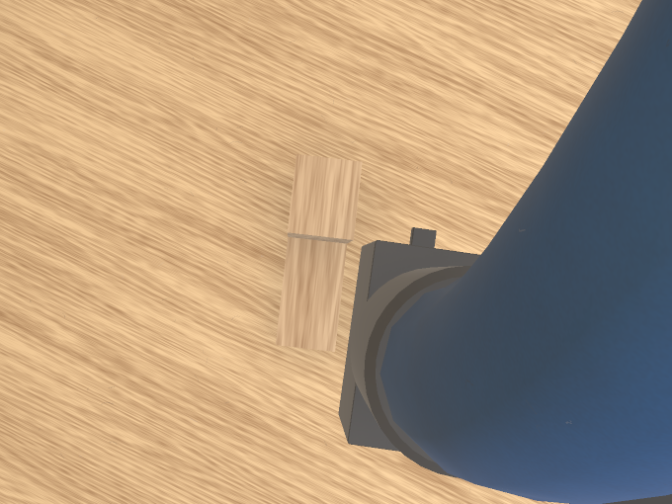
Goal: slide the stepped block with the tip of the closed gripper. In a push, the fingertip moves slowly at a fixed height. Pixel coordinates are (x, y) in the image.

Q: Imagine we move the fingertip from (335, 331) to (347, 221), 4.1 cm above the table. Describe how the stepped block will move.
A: It slides, and turns counterclockwise by about 15° (seen from above).
